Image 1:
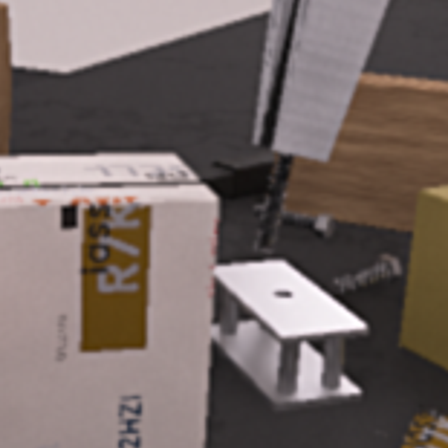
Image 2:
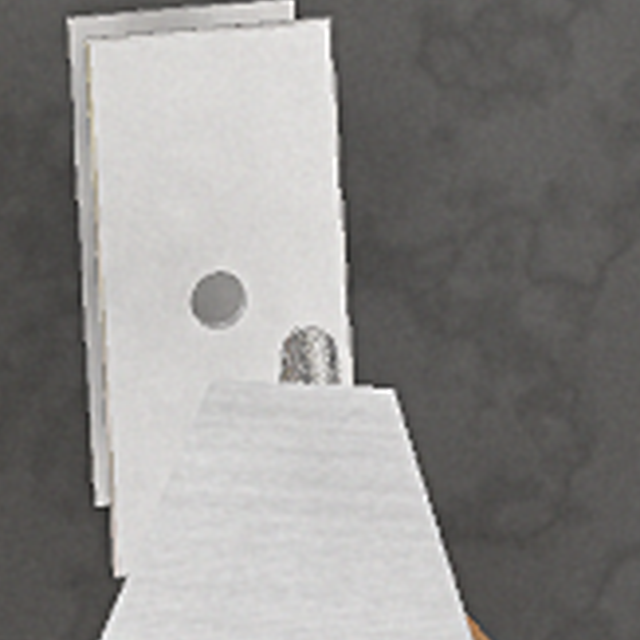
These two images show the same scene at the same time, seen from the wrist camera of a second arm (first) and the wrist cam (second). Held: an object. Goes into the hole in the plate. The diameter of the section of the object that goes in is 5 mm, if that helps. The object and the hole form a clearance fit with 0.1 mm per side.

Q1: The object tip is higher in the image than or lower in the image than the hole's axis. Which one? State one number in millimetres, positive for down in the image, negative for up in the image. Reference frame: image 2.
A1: 1.6
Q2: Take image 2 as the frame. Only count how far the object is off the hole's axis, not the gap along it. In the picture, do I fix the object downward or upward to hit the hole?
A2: Fix it upward in the picture.
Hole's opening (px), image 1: x=283, y=293
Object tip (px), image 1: x=262, y=250
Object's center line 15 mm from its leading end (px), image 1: x=277, y=191
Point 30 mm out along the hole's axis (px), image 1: x=293, y=179
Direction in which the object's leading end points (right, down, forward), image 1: [-0.23, 0.96, 0.16]
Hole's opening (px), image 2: x=219, y=300
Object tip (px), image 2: x=309, y=352
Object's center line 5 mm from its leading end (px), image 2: x=308, y=378
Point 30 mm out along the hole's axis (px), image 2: x=286, y=408
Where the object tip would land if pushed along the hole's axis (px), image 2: x=282, y=315
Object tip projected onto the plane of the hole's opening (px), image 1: x=259, y=293
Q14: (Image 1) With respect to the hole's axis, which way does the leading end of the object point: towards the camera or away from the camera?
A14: Towards
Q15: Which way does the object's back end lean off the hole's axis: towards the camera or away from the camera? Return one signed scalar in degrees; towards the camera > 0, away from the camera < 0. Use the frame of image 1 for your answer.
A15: -12
